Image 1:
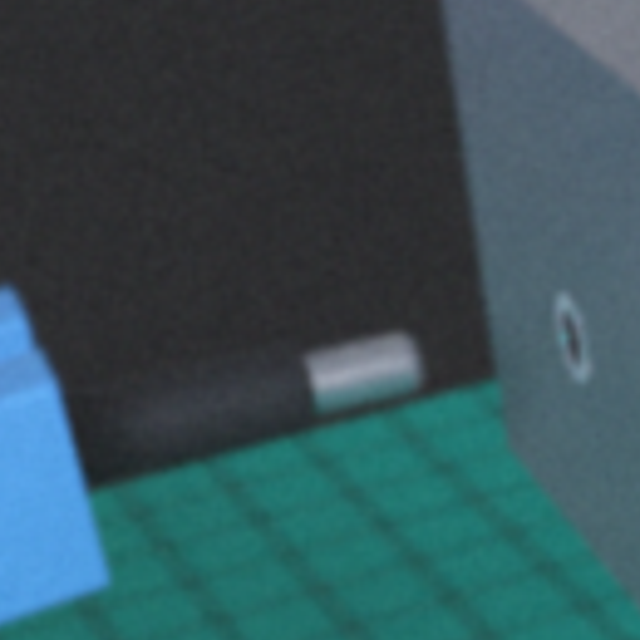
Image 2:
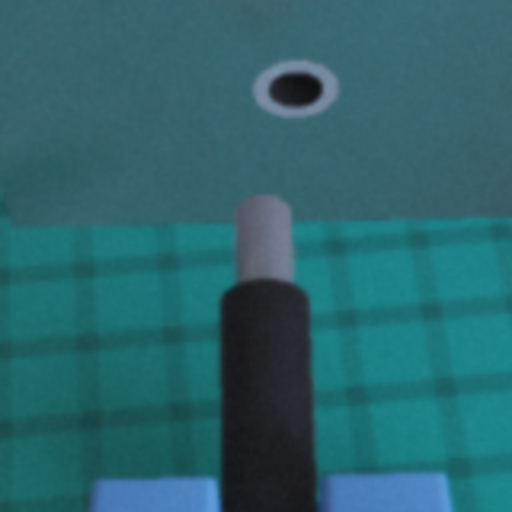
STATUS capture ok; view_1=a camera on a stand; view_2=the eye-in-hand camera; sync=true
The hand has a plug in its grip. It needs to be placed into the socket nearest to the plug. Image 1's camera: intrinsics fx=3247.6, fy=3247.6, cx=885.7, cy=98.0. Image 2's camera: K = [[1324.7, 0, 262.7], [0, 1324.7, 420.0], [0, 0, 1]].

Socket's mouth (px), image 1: [572, 338]
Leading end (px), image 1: [414, 360]
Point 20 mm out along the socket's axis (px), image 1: [366, 387]
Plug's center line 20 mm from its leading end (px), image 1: [204, 410]
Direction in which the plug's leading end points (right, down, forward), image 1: [0.92, -0.20, 0.34]
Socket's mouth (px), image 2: [295, 89]
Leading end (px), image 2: [262, 206]
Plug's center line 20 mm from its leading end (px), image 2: [266, 386]
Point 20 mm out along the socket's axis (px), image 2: [301, 253]
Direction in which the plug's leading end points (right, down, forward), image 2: [-0.02, -0.90, 0.44]
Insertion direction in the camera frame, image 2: [-0.02, -0.90, 0.44]
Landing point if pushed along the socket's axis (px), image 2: [260, 90]
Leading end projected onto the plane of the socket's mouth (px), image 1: [561, 325]
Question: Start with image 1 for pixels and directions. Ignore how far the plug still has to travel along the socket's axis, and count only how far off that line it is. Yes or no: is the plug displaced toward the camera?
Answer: No
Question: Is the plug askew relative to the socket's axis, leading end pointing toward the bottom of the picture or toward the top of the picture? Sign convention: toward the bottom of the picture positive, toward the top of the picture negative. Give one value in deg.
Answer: 0
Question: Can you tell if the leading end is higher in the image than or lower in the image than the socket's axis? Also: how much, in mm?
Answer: 1.4 mm higher
